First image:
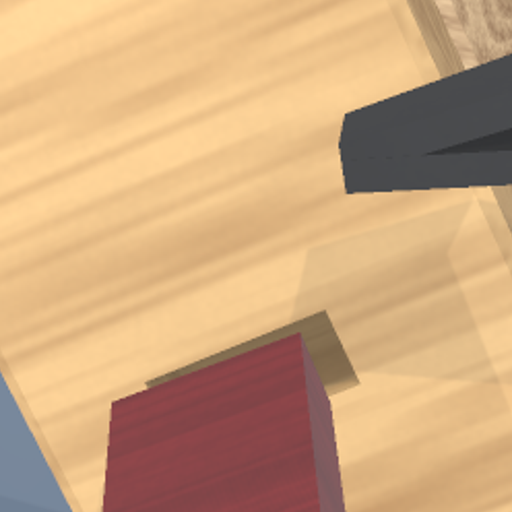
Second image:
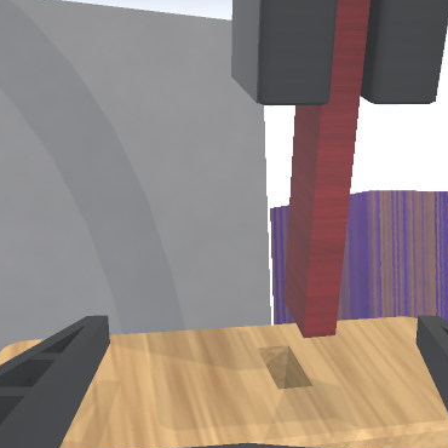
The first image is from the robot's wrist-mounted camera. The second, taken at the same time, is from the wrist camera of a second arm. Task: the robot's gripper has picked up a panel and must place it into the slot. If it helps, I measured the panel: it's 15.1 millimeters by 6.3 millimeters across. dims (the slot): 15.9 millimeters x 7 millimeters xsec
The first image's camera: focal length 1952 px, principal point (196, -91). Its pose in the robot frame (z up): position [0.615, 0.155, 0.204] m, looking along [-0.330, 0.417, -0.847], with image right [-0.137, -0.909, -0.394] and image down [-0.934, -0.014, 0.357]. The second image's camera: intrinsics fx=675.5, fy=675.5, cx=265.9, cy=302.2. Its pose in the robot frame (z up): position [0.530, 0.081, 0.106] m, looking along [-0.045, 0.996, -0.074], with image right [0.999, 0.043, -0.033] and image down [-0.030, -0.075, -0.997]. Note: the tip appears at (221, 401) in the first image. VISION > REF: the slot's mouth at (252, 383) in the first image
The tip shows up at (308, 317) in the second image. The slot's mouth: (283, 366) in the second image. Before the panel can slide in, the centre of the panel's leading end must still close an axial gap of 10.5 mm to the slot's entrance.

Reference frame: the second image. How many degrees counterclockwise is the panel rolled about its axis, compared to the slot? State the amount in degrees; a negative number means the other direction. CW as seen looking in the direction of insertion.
-3
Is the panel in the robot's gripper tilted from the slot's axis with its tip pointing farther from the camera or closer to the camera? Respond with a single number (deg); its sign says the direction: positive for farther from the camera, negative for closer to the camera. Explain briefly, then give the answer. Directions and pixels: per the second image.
If it were straight, the panel would be seen about 63° from end-on
It's seen about 61° from end-on
Its back end leans 63 - 61 = 2° closer to the camera, so its tip points farther from the camera
So: 2
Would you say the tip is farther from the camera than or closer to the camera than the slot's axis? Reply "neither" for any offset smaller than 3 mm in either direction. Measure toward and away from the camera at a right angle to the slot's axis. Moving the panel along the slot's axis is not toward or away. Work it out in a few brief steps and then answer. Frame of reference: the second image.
The second image: tip at (308, 317), slot at (283, 366)
The first image: tip at (221, 401), slot at (252, 383)
Let g be the gap along the axis, d the offset away from the second image's camera, and s the offset to the right in the second image
s ≈ 3.9 mm
In the second image it looks 9.9 mm out along the axis: 0.86 g + 0.51 d - 0.01 s = 9.9
In the first image it looks -2.3 mm across the axis (right is positive): -0.99 d - 0.11 s = -2.3
Solving: g = 10.4 mm, d = 1.9 mm
So: neither
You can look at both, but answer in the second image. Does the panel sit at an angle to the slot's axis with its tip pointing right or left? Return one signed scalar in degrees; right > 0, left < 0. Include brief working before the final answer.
Tip at (308, 317)
30 mm back along its center line: (320, 168)
If it were straight, that would be at (325, 166)
The difference has a component of 5.1 px left
At about 5.69 px/mm, that's 5.1 / 5.69 = 0.9 mm
Its back end leans asin(0.9 / 30) = 2° that way, so its tip points right
So: 2
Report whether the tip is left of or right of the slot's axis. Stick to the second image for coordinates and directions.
right
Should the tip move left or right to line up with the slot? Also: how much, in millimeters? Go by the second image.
left, 3.9 mm
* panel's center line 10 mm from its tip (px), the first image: (222, 471)
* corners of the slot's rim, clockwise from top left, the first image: (144, 382), (325, 309), (360, 384), (181, 455)
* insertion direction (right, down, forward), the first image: [0.05, -0.22, 0.97]
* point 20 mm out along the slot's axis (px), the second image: (292, 274)
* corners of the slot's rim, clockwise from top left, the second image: (256, 347), (288, 345), (312, 386), (278, 389)
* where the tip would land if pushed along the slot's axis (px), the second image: (303, 363)
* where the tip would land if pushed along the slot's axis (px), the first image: (226, 339)
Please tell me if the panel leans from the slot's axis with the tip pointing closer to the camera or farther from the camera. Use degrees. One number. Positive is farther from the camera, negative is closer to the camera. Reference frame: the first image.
-1
